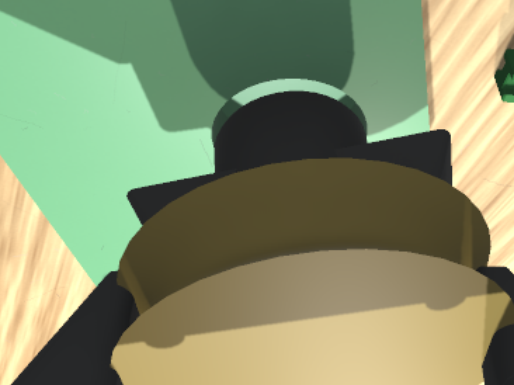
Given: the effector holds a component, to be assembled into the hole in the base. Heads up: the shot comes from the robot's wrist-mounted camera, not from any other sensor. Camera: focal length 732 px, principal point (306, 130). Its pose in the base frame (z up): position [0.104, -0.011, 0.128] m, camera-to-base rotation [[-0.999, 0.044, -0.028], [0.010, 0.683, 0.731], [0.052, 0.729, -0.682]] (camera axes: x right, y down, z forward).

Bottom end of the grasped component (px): (289, 143)
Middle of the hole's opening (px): (289, 136)
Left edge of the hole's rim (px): (211, 139)
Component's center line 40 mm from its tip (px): (315, 343)
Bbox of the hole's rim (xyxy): [212, 78, 367, 184]
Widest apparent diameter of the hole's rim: 156 px
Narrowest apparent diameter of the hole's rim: 106 px
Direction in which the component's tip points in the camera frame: [-0.11, -0.72, 0.68]
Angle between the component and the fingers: 6°
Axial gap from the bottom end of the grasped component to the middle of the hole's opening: 6.7 mm
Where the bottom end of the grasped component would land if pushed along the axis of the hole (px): (288, 117)
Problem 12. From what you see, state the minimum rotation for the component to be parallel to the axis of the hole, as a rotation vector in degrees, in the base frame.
[0, 3, 0]
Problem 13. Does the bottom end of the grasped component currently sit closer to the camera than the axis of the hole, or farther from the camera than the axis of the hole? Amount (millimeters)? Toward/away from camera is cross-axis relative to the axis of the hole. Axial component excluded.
Closer, 5.3 mm
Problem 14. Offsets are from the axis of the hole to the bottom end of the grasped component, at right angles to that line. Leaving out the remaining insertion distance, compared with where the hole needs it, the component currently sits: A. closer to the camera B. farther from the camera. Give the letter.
A
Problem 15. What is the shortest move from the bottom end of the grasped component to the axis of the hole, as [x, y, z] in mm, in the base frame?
[-0.1, 5.3, 0.0]
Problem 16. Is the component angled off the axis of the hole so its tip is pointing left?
Yes
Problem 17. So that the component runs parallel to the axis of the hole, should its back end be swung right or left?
Left
